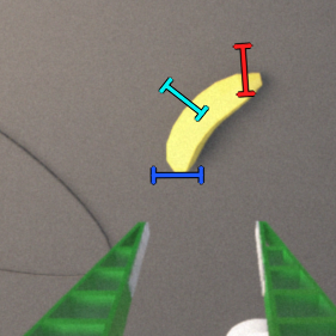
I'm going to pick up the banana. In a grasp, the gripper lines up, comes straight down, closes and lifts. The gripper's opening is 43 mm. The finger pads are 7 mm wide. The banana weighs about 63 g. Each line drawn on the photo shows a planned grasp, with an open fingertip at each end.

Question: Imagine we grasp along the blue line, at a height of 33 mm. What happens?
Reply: The fingers miss it, and close on air.
